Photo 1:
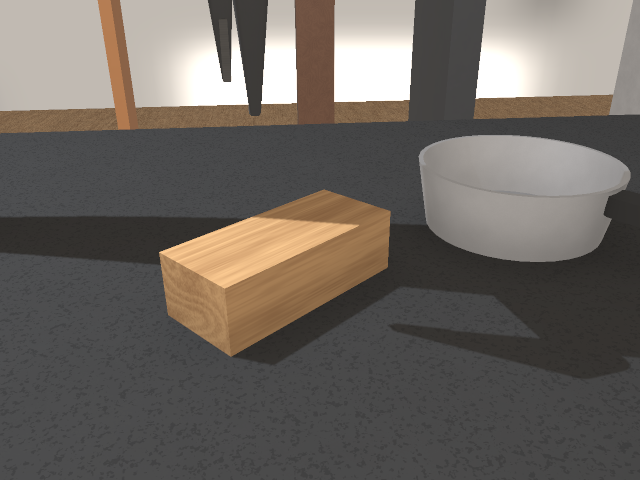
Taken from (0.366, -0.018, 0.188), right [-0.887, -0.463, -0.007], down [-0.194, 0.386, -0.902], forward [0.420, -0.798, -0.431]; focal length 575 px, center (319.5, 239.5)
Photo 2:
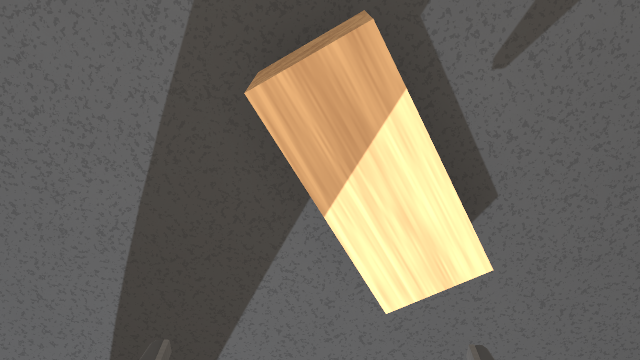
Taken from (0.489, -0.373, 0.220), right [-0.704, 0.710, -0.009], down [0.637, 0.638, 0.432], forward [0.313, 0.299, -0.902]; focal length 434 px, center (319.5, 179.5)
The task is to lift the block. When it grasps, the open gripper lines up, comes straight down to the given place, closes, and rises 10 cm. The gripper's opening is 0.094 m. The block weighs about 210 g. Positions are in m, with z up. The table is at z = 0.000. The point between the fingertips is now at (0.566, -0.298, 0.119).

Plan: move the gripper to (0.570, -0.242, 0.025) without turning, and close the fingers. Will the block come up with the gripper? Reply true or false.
false

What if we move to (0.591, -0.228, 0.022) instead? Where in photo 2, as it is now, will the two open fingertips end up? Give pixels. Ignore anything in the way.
(295, 300) and (456, 303)

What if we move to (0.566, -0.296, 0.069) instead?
(212, 255) and (434, 259)
